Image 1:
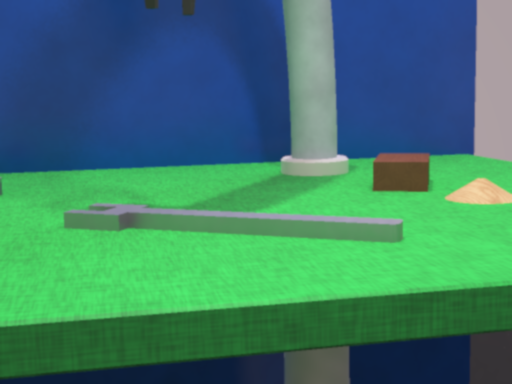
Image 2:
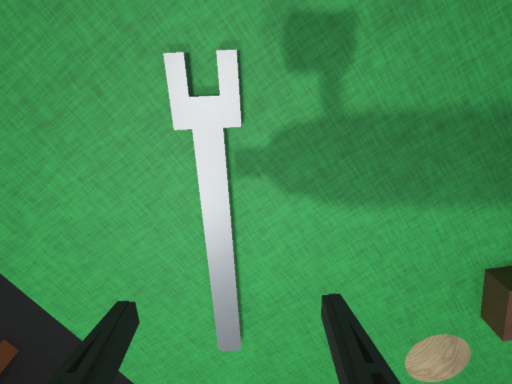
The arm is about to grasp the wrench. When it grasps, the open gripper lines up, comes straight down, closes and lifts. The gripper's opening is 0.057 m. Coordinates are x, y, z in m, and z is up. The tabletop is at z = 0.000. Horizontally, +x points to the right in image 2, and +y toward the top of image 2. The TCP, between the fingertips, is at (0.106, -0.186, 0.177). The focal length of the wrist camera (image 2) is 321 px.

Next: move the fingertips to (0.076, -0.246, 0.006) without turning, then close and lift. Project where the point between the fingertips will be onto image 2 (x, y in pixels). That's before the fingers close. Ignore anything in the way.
(210, 227)

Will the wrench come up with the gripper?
Yes.
